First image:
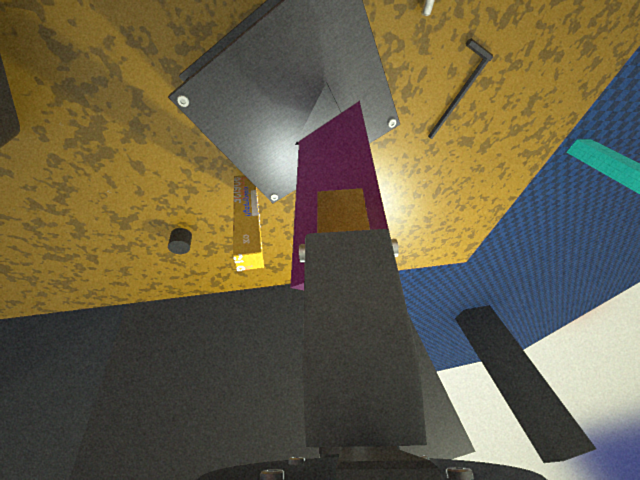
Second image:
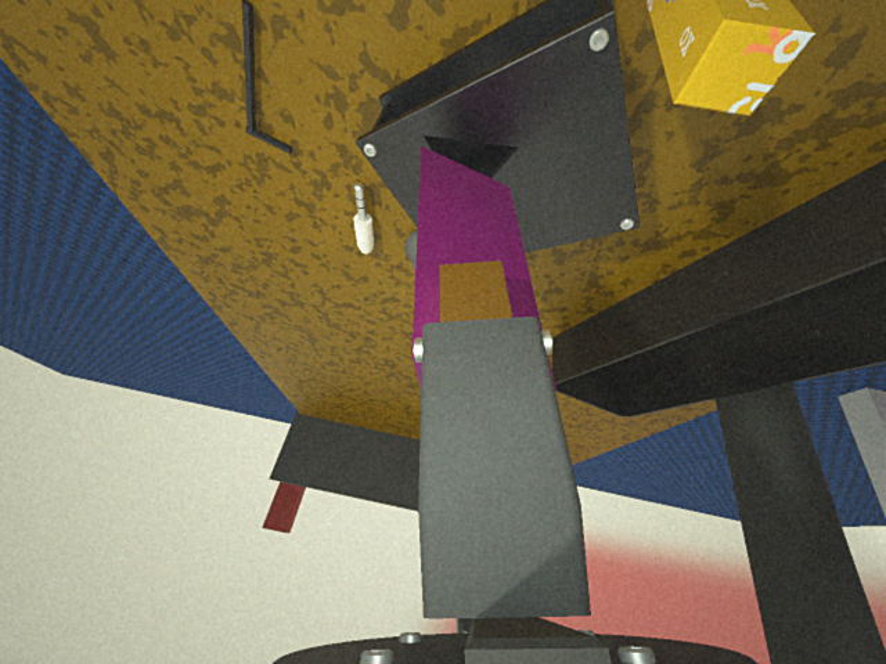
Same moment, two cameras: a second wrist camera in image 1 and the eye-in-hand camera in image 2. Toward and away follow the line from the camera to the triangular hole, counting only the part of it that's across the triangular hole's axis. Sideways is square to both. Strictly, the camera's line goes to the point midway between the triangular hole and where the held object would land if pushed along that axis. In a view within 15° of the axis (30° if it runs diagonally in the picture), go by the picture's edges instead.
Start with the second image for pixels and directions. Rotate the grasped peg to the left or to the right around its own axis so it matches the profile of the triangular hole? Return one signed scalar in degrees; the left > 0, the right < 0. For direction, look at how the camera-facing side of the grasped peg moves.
24.0

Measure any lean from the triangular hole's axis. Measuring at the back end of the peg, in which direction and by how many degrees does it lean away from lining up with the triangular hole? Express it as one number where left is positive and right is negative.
-10.2°

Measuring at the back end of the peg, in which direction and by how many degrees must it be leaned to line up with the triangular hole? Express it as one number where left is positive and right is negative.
+10.2°

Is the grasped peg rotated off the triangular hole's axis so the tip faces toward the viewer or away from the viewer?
away
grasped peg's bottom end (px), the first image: [338, 137]
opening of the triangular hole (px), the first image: [325, 124]
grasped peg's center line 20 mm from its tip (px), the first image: [340, 157]
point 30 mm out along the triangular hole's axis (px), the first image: [337, 145]
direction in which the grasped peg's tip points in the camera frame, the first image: [-0.02, -0.80, 0.60]
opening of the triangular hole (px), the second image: [468, 166]
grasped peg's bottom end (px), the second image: [454, 191]
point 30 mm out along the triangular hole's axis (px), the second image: [458, 209]
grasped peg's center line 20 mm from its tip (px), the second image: [456, 218]
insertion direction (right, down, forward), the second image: [0.18, -0.85, 0.50]
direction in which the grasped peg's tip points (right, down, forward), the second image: [-0.02, -0.80, 0.60]
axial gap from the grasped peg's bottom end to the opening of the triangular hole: 19.4 mm
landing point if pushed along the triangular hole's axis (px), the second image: [461, 165]
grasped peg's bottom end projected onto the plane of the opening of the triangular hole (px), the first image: [330, 124]
